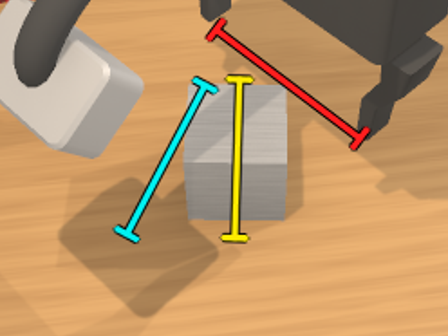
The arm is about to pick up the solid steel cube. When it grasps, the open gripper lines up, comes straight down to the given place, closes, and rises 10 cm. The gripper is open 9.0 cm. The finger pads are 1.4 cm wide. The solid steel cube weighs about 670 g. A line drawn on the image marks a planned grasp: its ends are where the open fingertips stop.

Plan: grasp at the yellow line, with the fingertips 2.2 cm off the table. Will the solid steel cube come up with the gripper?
Yes
